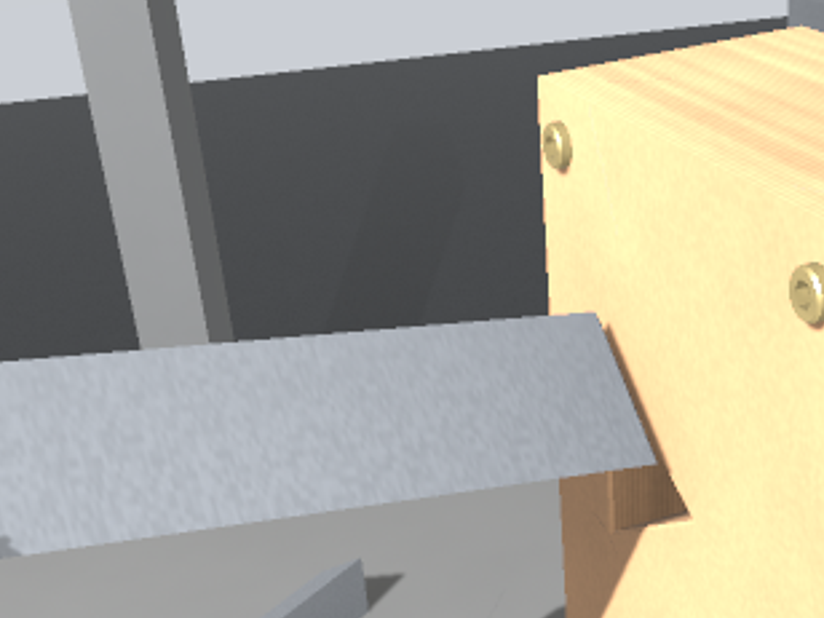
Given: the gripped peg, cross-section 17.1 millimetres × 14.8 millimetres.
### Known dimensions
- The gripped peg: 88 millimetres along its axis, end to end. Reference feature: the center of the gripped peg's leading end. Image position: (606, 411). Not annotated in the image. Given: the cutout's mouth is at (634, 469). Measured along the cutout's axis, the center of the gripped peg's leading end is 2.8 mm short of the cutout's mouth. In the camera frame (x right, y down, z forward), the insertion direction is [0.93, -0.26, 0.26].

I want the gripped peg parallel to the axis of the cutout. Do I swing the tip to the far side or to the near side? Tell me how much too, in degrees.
12.4° to the near side
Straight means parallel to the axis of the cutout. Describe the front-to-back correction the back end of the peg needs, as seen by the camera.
Leaning away from the camera
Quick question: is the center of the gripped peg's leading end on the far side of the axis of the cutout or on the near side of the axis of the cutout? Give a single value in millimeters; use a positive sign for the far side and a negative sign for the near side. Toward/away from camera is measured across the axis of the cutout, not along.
-3.4
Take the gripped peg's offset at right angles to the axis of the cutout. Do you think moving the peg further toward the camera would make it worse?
Yes
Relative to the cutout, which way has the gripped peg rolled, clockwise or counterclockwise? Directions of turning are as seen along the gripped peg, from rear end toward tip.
Clockwise
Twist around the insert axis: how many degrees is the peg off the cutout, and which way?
9.1°, clockwise
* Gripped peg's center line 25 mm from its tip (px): (382, 438)
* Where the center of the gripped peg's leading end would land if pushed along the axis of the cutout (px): (631, 405)
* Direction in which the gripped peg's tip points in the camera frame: [0.87, -0.16, 0.47]
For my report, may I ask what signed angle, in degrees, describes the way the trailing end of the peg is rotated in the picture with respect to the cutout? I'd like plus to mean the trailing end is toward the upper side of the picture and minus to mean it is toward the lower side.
+5.8°
